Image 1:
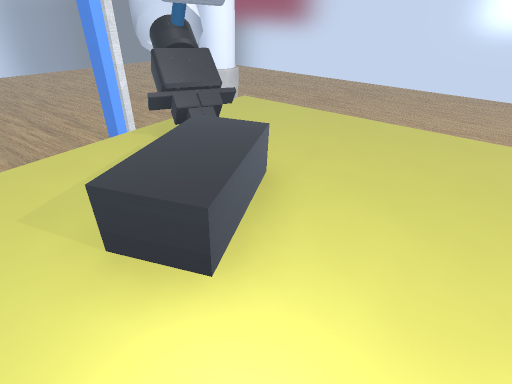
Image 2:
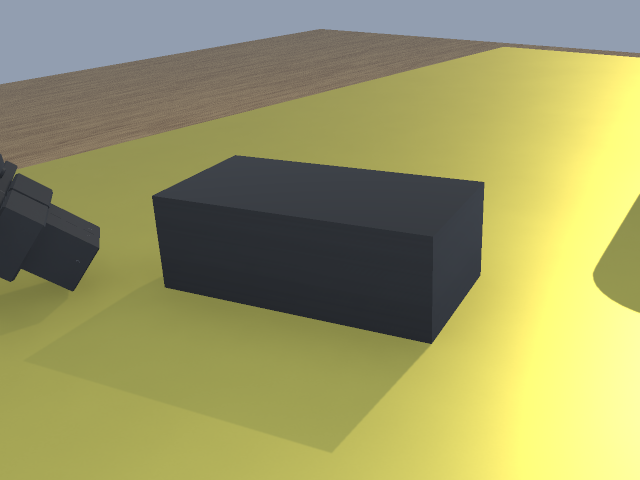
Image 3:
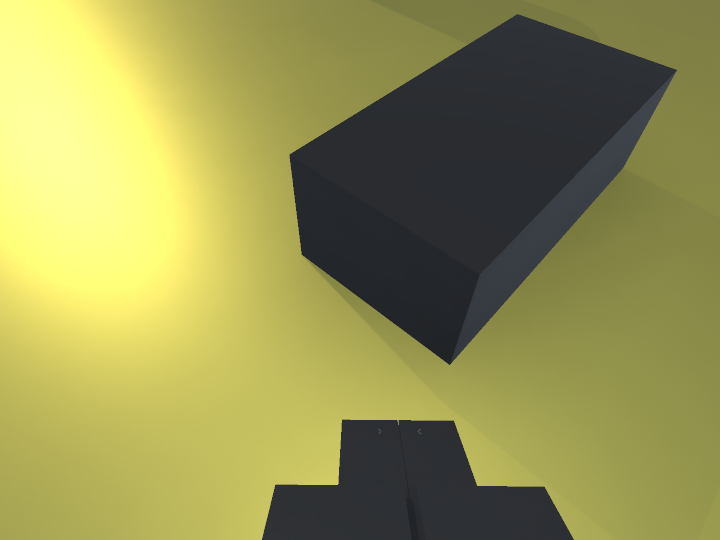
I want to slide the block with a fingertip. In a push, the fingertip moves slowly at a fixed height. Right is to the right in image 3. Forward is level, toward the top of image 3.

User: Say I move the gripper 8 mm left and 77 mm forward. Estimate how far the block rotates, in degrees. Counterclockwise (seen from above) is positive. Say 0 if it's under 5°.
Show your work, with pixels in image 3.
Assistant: The push goes from [396, 463] to [362, 228].
In image 3, it goes mostly up.
The center of mass is at [488, 162]. Projected to the push's height, it's at [482, 185].
The push's line passes left of the center of mass.
Pushing up, left of the center of mass, turns it clockwise.
Answer: -18

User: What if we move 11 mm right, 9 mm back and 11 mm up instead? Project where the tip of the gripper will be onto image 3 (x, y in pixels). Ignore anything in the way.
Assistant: [455, 491]
